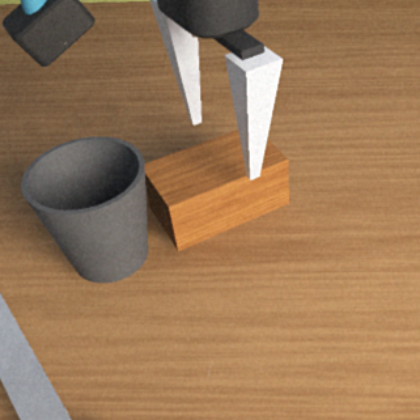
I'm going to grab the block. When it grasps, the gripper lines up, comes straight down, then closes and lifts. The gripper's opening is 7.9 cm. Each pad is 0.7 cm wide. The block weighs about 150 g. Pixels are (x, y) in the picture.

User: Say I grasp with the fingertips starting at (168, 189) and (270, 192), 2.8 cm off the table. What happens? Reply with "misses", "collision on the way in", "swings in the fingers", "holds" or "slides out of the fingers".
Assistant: collision on the way in
